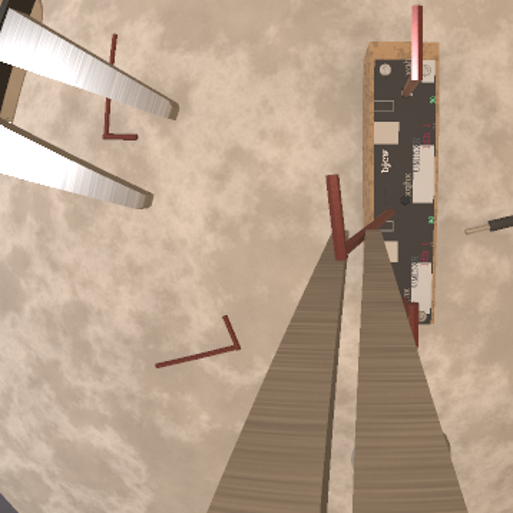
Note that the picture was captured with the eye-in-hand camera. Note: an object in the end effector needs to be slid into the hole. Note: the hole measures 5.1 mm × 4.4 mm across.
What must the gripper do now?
Swing the object's back end 14.1° right, pivoting on its tip. Turn it 5.5° clockwise, as seen from its back end. Move the object 7.9 mm right and 3.5 mm toward the top of the picture. Then slide it straight in.
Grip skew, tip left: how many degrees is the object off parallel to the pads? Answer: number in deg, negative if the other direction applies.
-14.0
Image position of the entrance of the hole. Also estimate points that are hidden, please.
x=405, y=200
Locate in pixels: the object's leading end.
x=390, y=212
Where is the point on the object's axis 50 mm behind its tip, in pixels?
x=360, y=236
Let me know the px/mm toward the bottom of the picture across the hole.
2.0
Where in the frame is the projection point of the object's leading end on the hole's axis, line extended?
x=407, y=205
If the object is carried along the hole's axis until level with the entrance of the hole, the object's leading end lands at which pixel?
x=390, y=207
